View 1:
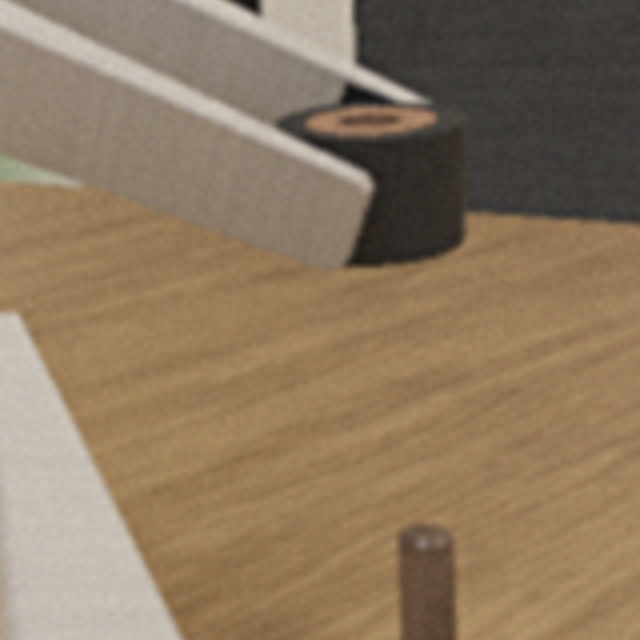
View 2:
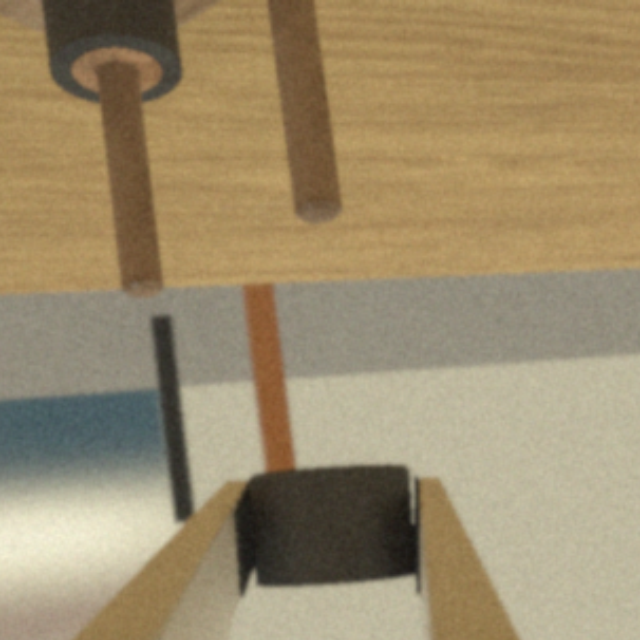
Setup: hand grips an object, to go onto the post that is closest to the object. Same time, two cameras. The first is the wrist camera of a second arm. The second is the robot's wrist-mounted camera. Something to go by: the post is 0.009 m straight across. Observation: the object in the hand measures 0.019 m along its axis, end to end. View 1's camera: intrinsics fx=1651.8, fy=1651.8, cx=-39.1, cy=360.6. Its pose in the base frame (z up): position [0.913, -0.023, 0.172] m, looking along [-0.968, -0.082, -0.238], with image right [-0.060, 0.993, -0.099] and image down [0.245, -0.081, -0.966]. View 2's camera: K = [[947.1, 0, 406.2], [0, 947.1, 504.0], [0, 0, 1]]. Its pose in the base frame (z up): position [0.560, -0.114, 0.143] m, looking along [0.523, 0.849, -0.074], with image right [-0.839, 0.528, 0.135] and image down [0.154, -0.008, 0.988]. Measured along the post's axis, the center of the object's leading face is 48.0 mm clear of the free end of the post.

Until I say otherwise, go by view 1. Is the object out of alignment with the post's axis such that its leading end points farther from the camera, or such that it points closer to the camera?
farther
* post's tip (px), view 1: (425, 531)
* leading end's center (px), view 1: (370, 242)
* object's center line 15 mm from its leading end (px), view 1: (370, 147)
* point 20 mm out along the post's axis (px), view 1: (421, 412)
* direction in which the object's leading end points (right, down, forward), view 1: [0.09, 0.94, 0.33]
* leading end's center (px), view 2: (329, 470)
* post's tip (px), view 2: (319, 216)
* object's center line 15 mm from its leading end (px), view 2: (335, 555)
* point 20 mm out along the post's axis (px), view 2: (333, 321)
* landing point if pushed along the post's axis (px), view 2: (295, 207)
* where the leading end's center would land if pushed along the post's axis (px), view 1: (382, 534)
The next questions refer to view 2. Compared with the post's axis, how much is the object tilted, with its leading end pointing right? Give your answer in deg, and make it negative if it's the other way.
4
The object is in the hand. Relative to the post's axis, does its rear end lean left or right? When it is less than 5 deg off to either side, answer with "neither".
neither
